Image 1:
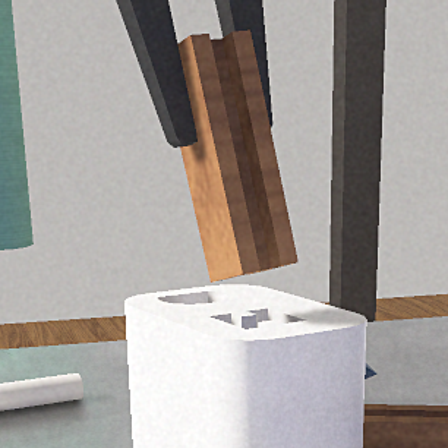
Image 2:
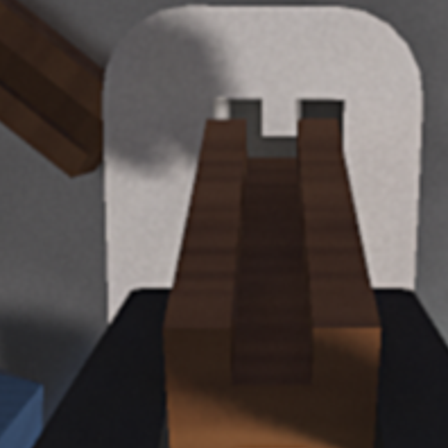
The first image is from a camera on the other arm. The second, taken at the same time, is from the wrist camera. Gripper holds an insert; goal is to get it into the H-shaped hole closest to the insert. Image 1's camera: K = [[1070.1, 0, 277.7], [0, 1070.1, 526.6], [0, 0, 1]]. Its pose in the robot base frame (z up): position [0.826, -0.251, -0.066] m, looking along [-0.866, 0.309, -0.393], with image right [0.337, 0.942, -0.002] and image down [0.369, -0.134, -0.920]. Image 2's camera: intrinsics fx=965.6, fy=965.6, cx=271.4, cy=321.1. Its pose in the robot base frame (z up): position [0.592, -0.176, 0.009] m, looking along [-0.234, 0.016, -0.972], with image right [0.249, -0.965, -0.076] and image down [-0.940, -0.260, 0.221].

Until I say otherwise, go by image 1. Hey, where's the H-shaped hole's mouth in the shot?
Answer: [257, 318]

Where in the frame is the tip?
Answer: [254, 272]

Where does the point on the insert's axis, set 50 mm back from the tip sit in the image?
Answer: [206, 53]

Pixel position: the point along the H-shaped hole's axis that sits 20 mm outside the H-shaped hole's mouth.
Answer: [256, 233]

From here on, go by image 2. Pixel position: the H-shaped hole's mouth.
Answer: [278, 164]

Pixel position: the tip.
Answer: [271, 180]

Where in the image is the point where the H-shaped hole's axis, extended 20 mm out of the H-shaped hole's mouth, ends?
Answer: [266, 175]

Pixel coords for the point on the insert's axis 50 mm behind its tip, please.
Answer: [271, 403]

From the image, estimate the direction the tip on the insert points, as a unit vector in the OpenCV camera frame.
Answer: [0.00, -0.47, 0.88]

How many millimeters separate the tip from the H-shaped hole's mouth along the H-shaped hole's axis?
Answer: 11 mm

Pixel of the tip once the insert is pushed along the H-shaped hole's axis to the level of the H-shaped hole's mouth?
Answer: [277, 174]

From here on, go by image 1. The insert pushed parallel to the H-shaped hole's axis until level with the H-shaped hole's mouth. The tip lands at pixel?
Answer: [254, 317]

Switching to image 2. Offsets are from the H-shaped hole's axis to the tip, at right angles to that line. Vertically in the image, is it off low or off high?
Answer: Low

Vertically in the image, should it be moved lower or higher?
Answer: Higher

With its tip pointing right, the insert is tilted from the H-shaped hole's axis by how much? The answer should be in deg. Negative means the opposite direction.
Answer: -4

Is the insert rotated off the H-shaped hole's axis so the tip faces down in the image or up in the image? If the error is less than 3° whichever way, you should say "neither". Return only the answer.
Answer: up

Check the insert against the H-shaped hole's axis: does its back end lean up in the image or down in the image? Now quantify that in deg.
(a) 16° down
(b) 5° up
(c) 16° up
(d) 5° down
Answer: a

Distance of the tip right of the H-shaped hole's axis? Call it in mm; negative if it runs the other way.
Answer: 0

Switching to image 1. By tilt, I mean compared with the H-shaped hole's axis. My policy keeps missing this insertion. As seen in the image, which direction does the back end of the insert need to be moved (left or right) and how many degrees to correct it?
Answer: Right, 12 degrees
